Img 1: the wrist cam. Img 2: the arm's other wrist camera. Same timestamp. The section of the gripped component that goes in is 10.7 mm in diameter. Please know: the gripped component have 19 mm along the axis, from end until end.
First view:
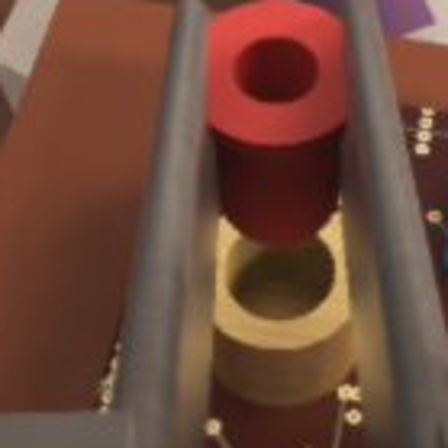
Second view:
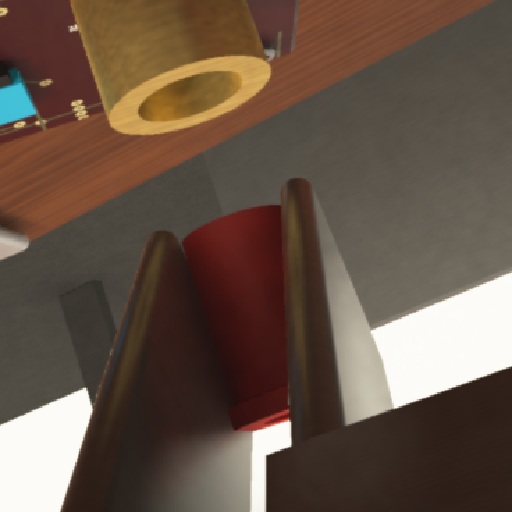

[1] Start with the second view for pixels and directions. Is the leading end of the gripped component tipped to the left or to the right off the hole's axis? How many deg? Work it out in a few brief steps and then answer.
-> Leading end at x=234, y=226
10 mm back along its center line: x=267, y=323
If it were straight, that would be at x=267, y=323
The difference has a component of 0.3 px to the left
At about 10.55 px/mm, that's 0.3 / 10.55 = 0.0 mm
Its back end leans asin(0.0 / 10) = 0° that way
Final answer: 0 deg
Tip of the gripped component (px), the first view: x=278, y=194
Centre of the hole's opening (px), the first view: x=279, y=270
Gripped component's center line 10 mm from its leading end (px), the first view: x=277, y=132
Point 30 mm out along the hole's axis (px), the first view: x=274, y=91
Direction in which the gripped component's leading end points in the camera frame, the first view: [0.02, 0.60, 0.80]
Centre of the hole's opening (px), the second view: x=190, y=97
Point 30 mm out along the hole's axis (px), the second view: x=289, y=382
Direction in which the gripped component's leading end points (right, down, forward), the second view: [-0.32, -0.91, 0.25]
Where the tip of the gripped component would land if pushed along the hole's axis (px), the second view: x=189, y=97
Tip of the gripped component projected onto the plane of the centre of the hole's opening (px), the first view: x=280, y=270
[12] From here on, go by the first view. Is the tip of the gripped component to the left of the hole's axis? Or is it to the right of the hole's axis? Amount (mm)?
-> Right, 0.1 mm
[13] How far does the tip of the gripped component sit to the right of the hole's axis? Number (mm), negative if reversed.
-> 0.1
